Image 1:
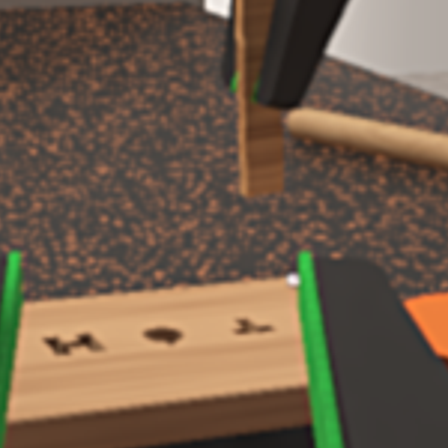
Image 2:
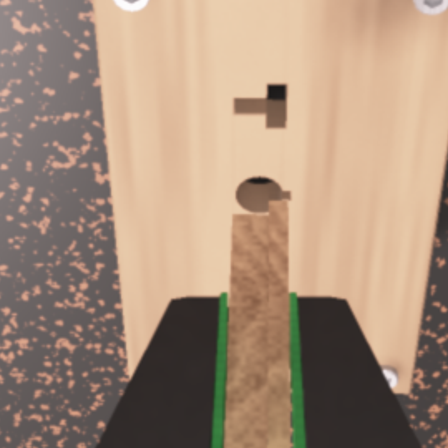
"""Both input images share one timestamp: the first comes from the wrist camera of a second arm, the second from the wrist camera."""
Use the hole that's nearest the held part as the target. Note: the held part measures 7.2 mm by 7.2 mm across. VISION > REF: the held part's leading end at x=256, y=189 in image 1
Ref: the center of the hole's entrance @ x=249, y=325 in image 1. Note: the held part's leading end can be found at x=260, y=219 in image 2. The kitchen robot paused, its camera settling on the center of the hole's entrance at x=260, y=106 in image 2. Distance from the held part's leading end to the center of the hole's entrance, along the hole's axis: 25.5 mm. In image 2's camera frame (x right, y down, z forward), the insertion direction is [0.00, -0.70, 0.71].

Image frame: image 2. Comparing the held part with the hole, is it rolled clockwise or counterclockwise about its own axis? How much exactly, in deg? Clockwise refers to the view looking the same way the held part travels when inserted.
1 degree counterclockwise
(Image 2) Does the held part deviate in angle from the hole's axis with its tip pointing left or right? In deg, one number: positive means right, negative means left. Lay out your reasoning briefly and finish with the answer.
Tip at x=260, y=219
30 mm back along its center line: x=257, y=405
If it were straight, that would be at x=259, y=393
The difference has a component of 1.2 px left
At about 8.81 px/mm, that's 1.2 / 8.81 = 0.1 mm
Its back end leans asin(0.1 / 30) = 0° that way
=> 0
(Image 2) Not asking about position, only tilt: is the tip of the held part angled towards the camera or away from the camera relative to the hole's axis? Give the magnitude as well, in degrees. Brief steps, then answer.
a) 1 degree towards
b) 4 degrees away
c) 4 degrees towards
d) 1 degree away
If it were straight, the held part would be seen about 41° from end-on
It's seen about 45° from end-on
Its back end leans 45 - 41 = 4° away from the camera, so its tip points towards the camera
=> c
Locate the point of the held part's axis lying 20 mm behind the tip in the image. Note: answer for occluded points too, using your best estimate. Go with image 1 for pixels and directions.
x=254, y=78
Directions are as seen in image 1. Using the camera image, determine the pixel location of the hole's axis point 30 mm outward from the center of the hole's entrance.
x=257, y=165
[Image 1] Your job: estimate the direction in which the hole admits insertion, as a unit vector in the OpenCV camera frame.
[-0.03, 0.95, 0.31]
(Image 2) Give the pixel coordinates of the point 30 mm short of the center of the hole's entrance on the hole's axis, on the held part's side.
x=259, y=243
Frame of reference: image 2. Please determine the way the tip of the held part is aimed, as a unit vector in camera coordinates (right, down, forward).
[0.01, -0.75, 0.66]
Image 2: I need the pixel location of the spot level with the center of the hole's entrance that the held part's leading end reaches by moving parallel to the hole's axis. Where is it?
x=260, y=105
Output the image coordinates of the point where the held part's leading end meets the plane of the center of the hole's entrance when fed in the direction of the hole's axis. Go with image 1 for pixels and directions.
x=249, y=325
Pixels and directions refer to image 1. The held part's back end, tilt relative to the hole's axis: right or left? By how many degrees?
4 degrees left
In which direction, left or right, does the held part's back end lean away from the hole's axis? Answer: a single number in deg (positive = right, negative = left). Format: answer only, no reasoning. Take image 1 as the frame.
-4
